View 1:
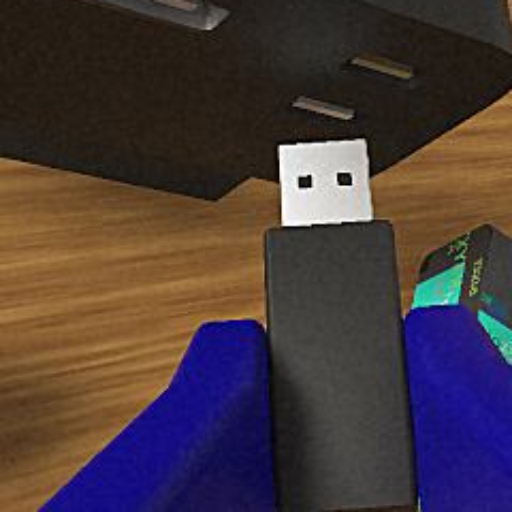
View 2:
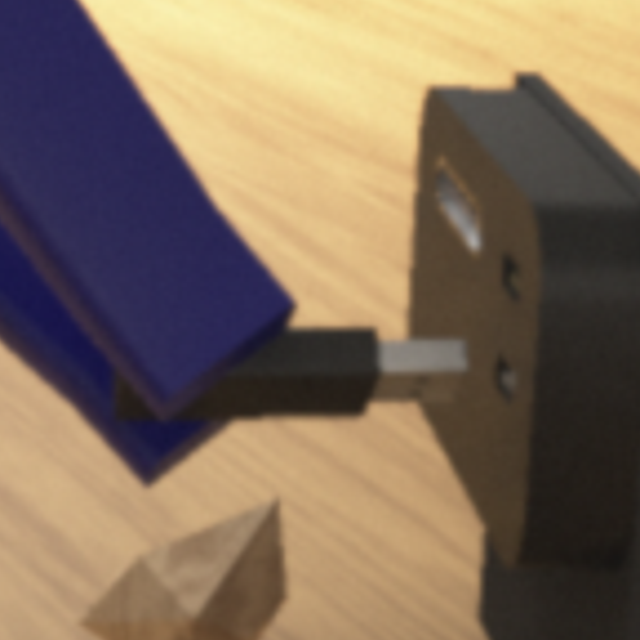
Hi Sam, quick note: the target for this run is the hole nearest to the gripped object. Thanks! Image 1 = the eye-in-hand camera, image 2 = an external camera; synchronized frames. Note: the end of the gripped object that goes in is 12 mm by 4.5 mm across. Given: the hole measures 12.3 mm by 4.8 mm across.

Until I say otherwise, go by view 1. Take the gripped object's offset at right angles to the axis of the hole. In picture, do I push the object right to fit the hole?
Yes
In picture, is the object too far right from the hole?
No
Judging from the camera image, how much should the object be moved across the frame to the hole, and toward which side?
1 mm toward the right
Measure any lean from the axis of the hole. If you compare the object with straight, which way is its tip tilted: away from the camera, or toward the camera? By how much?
Toward the camera, 2 degrees
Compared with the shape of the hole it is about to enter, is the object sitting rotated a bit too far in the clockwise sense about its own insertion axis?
No
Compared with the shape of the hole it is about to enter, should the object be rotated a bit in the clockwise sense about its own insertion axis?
Yes
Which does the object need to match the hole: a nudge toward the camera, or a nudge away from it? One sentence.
It needs a nudge away from the camera.
